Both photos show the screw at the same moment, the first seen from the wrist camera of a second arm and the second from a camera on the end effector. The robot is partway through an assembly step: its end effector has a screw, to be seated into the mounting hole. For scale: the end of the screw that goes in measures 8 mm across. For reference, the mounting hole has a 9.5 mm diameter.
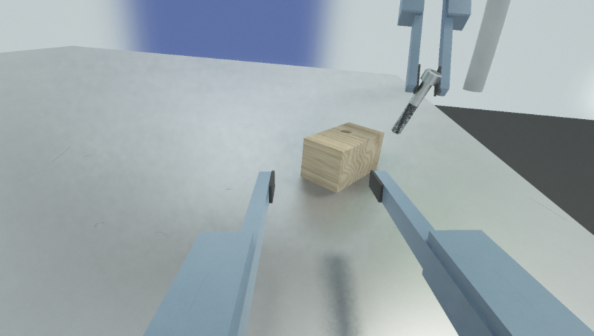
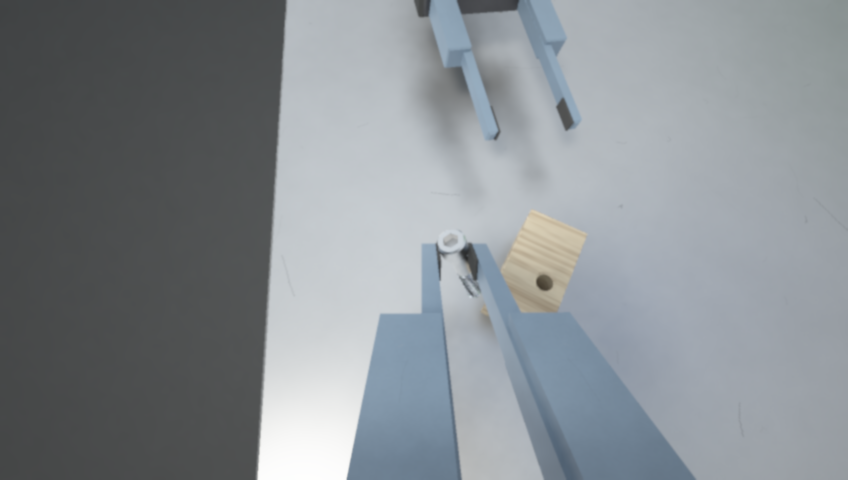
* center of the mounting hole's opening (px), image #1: (345, 130)
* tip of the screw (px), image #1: (395, 132)
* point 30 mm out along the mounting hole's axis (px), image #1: (351, 93)
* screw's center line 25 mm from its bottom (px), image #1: (412, 105)
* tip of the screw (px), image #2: (474, 291)
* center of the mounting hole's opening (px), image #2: (545, 281)
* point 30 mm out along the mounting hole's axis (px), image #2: (565, 262)
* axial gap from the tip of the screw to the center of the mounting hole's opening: 3 mm
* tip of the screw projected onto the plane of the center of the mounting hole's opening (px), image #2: (473, 292)
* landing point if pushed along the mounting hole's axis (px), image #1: (394, 135)

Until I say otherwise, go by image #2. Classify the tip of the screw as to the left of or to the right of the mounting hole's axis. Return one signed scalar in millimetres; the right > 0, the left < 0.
-39

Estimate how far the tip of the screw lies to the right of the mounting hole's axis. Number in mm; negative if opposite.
-39

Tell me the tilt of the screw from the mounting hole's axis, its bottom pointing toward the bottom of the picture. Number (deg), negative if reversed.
8

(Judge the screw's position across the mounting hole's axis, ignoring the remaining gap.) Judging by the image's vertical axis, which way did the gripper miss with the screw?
Down

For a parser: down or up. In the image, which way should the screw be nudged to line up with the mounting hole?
up

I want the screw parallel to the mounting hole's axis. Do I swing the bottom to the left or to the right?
left

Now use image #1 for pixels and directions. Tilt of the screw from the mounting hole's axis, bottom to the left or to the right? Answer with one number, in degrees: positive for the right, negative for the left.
-18
